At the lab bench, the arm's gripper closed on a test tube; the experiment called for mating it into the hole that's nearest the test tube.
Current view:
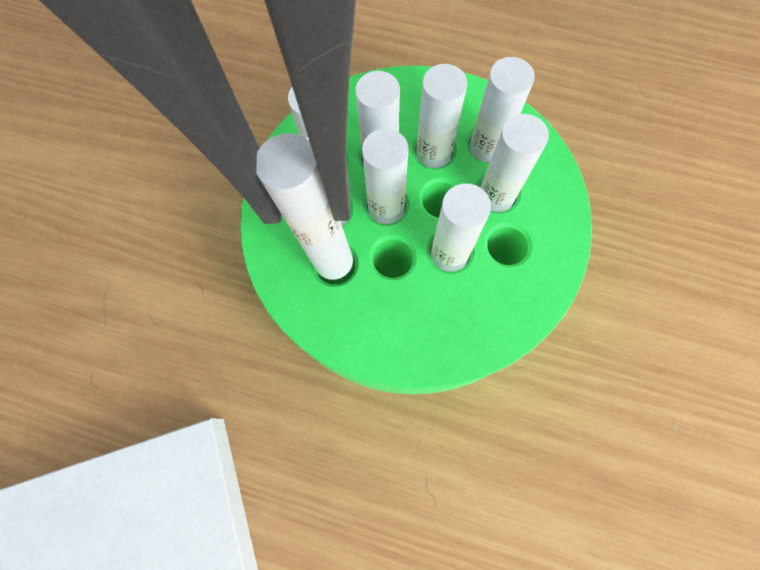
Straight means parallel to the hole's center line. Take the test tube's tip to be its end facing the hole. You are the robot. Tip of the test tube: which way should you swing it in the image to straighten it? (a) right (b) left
b
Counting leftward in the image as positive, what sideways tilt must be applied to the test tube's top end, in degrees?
-2°
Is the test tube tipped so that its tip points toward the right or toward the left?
Its tip points toward the right.
